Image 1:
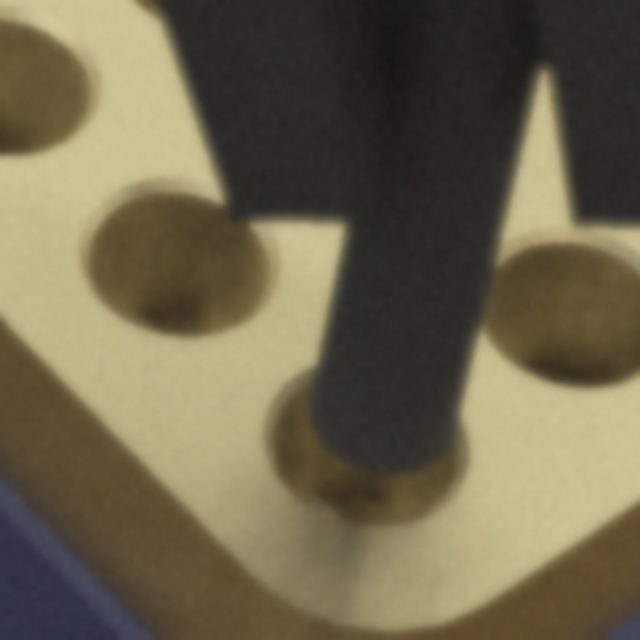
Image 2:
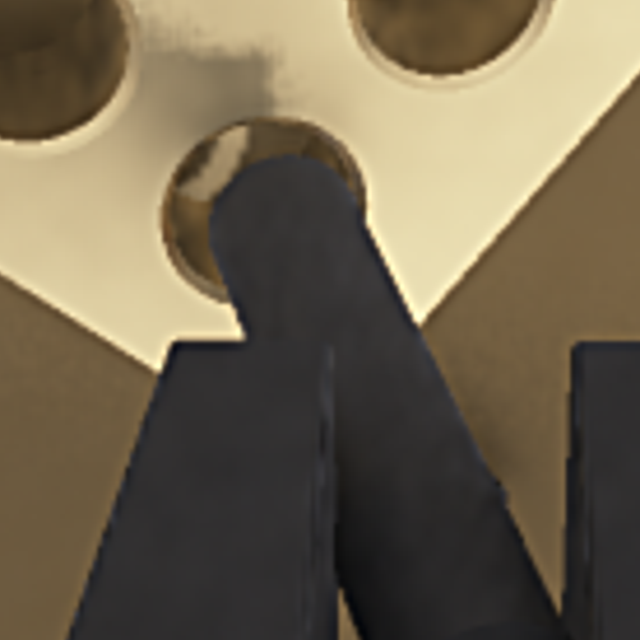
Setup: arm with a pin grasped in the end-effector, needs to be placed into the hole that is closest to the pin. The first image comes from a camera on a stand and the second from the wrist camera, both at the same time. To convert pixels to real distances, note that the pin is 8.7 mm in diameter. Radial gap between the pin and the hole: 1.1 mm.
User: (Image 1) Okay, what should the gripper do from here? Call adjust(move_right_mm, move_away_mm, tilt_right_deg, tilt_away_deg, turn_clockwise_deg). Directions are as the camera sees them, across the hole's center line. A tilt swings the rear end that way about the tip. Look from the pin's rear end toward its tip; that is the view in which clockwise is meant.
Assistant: adjust(-0.6, -0.5, 0, 0, 0)
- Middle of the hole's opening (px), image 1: [366, 442]
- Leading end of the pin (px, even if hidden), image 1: [380, 425]
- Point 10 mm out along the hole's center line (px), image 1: [388, 339]
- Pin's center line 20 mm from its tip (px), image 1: [427, 213]
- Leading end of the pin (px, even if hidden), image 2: [279, 216]
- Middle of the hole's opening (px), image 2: [264, 214]
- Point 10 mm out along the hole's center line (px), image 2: [299, 297]
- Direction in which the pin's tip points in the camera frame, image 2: [-0.23, -0.56, 0.80]
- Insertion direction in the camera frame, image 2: [-0.23, -0.56, 0.80]
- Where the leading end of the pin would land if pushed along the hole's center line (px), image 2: [275, 206]
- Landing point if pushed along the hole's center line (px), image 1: [377, 438]
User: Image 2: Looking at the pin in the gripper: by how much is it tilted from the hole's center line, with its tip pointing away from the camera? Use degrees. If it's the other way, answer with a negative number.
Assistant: 0
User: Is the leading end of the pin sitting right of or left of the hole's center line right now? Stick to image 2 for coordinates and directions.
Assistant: Right
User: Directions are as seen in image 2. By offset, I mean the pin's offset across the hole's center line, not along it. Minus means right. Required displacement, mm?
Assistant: 0.7 mm
